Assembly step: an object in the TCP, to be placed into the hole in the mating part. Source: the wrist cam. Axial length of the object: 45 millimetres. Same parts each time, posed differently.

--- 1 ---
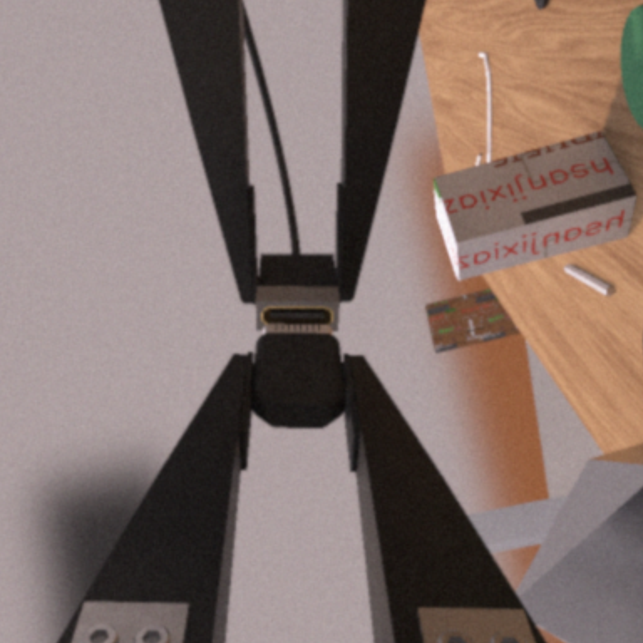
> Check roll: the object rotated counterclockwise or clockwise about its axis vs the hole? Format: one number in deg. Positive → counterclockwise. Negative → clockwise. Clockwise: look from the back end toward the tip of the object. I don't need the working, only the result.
0

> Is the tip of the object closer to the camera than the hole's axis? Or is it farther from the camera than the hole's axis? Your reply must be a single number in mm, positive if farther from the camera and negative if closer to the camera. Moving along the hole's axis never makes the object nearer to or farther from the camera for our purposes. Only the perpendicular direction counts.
0.0

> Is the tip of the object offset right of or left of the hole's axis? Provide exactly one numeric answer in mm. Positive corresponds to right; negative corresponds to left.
0.0

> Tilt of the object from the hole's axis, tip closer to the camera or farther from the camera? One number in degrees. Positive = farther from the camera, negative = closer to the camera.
0

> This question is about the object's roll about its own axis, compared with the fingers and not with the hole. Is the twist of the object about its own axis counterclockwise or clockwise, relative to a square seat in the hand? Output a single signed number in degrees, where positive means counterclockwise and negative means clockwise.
0

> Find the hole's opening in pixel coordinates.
(297, 316)

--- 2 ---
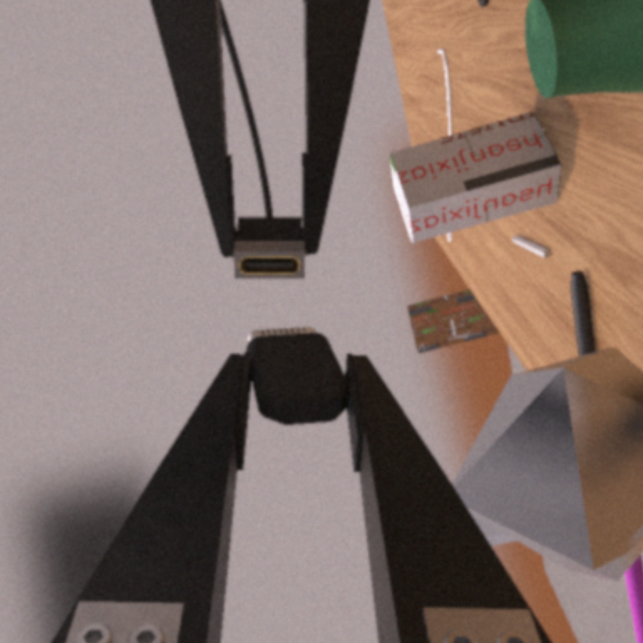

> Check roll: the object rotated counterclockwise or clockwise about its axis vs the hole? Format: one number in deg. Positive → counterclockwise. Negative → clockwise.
0

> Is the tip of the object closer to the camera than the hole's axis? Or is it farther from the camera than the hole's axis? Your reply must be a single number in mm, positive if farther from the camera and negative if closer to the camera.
0.4

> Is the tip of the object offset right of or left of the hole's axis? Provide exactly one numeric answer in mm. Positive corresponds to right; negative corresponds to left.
4.3

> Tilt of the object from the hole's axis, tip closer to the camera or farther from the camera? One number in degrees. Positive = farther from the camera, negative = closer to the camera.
3

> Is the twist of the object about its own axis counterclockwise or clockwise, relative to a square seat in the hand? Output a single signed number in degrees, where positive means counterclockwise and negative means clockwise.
0

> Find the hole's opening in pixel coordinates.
(269, 265)

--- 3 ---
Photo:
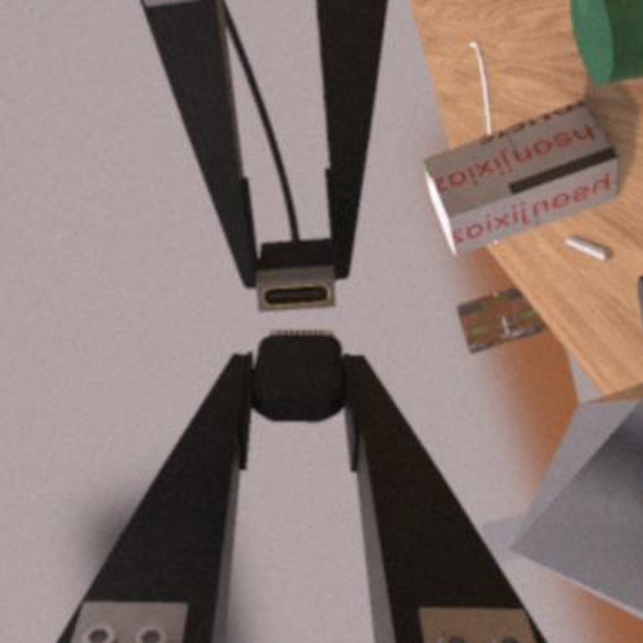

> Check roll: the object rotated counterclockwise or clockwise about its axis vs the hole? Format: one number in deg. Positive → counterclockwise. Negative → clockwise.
-3

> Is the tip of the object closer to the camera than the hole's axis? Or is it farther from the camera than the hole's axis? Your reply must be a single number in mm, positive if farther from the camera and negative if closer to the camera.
2.1

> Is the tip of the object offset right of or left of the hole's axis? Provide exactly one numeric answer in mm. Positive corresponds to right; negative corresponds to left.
1.6

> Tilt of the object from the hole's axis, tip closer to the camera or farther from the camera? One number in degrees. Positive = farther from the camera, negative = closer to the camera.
4

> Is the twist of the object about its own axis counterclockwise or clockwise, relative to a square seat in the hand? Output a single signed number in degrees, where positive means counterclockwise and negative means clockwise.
2

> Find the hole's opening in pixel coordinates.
(296, 295)

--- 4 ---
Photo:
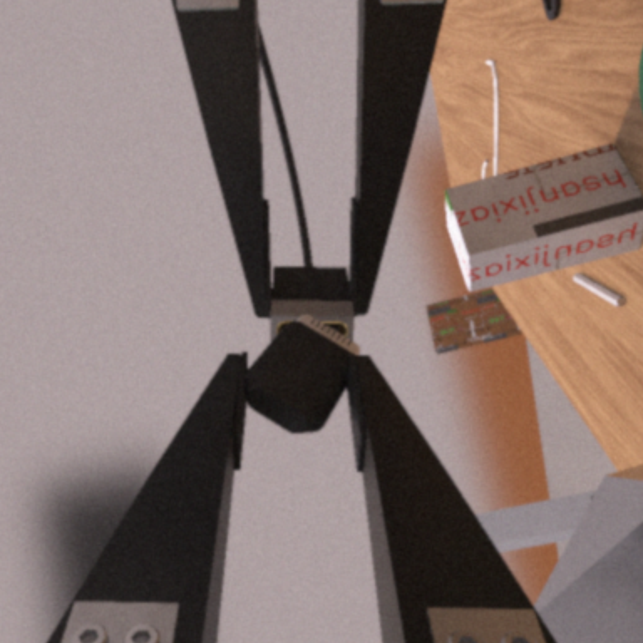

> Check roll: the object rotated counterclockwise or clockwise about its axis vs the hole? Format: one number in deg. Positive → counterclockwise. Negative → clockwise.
-24

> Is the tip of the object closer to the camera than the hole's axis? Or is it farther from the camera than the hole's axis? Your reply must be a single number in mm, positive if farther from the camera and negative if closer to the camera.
-3.1

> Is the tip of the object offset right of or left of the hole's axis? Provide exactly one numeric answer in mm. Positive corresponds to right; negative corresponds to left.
5.4

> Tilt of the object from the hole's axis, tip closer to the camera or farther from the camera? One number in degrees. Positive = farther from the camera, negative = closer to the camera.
3

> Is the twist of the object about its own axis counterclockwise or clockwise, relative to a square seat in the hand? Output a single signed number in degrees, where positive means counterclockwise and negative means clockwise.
-24

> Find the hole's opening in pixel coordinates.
(312, 331)
